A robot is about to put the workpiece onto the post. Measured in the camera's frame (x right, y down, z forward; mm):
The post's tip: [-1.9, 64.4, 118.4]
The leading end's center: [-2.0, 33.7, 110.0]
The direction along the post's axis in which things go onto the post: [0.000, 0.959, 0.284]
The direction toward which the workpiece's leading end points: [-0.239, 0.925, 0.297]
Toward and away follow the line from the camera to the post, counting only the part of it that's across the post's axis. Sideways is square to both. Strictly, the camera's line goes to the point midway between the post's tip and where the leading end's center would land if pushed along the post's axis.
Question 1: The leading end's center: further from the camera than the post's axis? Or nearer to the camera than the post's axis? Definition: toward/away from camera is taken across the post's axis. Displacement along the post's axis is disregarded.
further
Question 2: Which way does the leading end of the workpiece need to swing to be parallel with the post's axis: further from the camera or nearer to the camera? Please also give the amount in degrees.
nearer, 2°
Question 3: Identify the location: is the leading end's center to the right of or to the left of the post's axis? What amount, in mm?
0 mm
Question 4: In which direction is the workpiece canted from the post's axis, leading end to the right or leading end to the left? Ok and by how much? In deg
left, 14°
